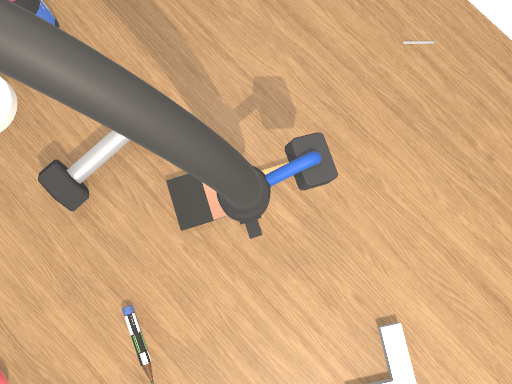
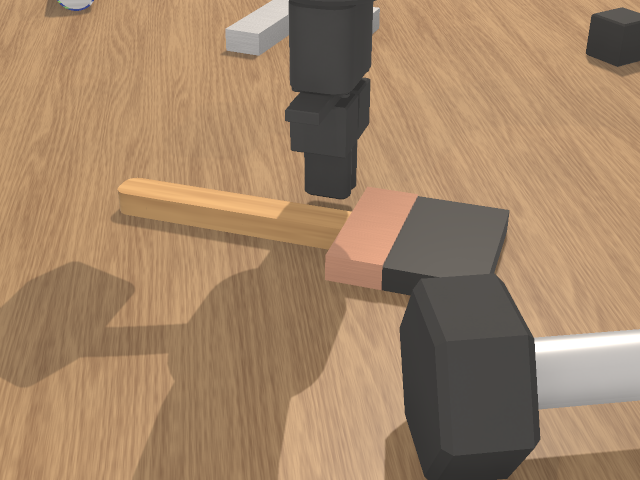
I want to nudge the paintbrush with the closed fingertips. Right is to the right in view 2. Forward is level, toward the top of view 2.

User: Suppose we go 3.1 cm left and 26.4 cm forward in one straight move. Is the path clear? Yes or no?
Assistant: No
